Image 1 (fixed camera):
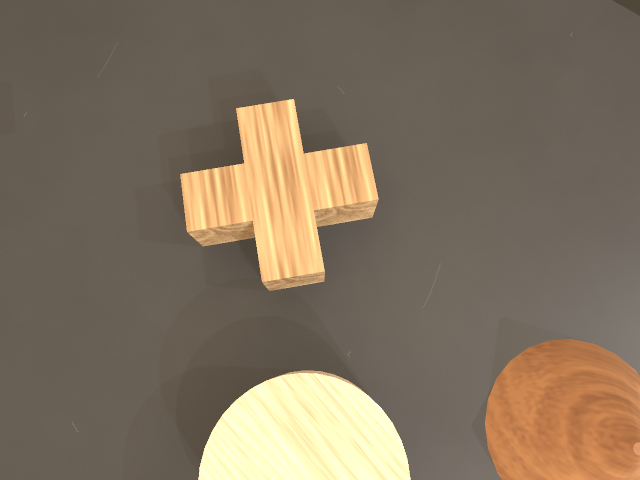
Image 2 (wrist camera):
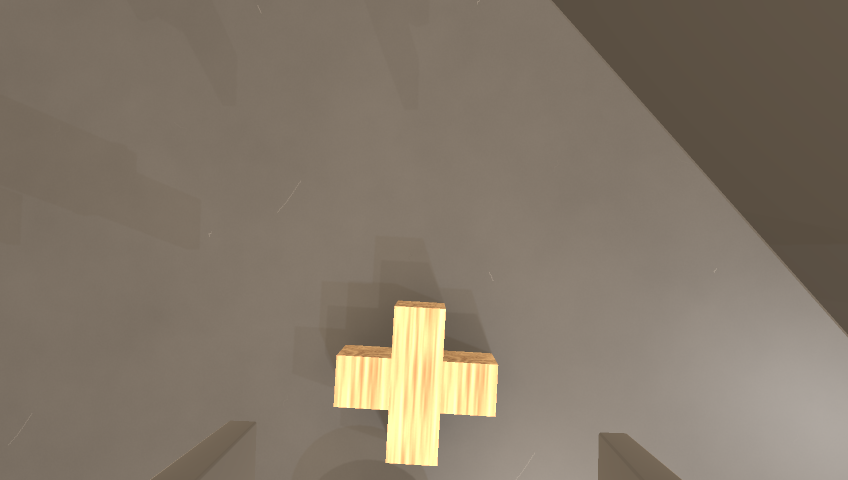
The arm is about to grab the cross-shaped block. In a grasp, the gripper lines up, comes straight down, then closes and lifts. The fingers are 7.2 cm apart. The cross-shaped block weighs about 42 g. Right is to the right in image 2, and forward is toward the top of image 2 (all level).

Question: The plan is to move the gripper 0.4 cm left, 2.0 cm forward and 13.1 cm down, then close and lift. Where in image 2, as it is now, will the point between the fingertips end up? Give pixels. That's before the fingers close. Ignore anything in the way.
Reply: [419, 310]

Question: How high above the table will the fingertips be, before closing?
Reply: 1.8 cm

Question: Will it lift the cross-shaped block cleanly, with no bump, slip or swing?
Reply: Yes

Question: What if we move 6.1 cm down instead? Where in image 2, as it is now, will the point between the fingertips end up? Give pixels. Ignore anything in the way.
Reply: [427, 395]
